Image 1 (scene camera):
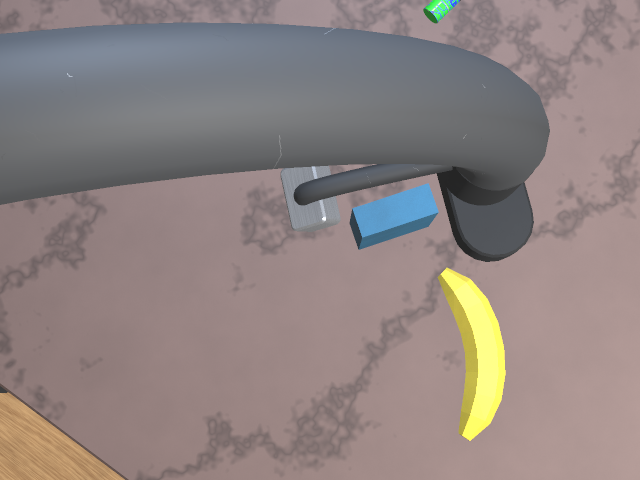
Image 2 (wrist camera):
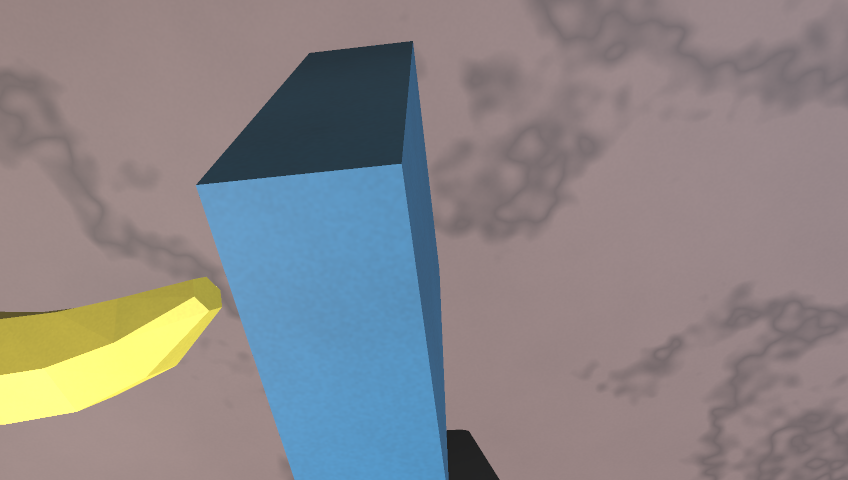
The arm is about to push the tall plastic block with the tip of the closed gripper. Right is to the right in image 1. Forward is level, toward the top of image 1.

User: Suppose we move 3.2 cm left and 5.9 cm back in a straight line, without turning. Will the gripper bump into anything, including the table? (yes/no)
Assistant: yes
